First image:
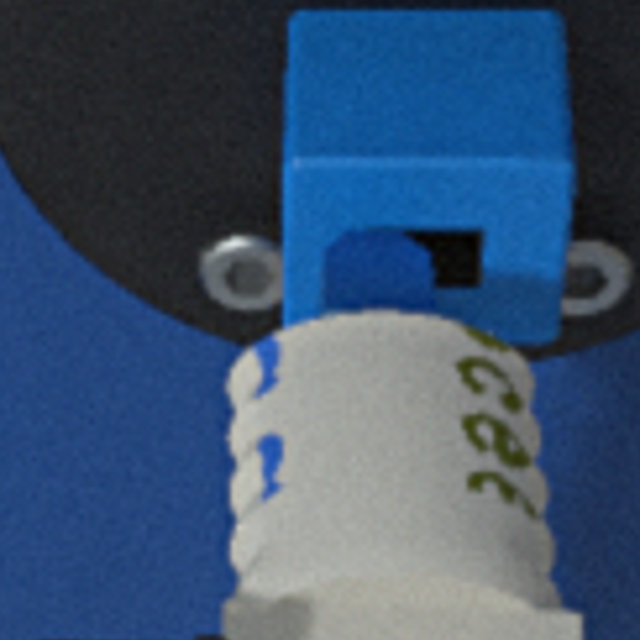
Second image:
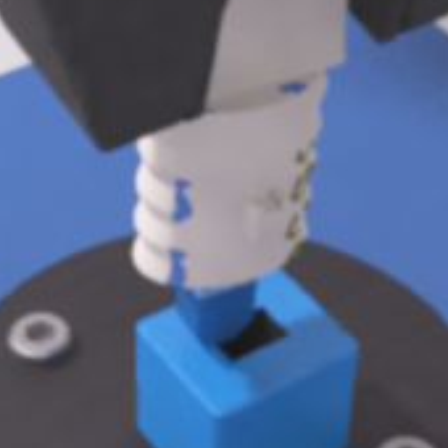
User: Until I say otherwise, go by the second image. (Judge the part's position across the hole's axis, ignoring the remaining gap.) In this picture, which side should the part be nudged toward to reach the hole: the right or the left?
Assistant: It should be nudged toward the right.
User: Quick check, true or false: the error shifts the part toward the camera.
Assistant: True
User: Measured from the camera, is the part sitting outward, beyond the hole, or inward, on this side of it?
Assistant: Inward
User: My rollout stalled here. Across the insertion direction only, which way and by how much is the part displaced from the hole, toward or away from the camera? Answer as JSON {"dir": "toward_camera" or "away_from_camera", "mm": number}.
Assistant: {"dir": "toward_camera", "mm": 1}
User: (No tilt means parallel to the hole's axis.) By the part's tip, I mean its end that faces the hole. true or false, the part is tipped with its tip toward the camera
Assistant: true
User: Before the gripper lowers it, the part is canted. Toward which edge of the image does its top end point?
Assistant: Right
